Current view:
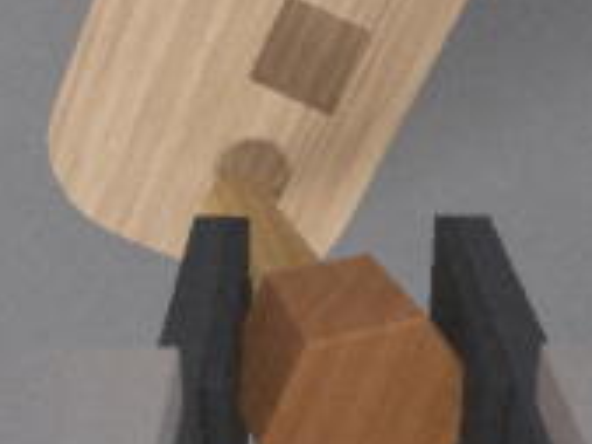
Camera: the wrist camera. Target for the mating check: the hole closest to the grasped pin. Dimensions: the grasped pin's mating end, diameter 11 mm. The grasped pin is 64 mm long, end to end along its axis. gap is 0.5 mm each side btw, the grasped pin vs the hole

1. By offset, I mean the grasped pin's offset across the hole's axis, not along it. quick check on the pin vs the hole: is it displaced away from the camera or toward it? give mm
away from the camera, 2.8 mm

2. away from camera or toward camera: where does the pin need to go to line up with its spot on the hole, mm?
toward camera, 2.8 mm

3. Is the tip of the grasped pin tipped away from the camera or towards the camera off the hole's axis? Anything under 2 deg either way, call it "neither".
away

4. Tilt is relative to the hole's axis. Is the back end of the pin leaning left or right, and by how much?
Right, 15.5°

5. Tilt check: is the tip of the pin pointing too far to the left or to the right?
left

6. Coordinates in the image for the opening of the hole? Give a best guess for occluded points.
(254, 175)

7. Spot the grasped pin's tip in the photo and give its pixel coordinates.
(236, 208)

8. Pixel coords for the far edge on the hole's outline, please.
(249, 207)

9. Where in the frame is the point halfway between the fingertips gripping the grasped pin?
(340, 299)

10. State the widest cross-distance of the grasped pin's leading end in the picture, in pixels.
69 px

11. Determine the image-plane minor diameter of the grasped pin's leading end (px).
63 px

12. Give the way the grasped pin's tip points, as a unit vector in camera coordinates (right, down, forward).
[-0.30, -0.33, 0.89]

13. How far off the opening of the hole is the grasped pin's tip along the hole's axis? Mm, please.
8.4 mm

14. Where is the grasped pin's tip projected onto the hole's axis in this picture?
(251, 194)

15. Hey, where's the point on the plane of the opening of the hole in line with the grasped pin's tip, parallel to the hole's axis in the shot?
(239, 188)

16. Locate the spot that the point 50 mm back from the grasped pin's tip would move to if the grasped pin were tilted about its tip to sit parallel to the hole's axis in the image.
(204, 388)
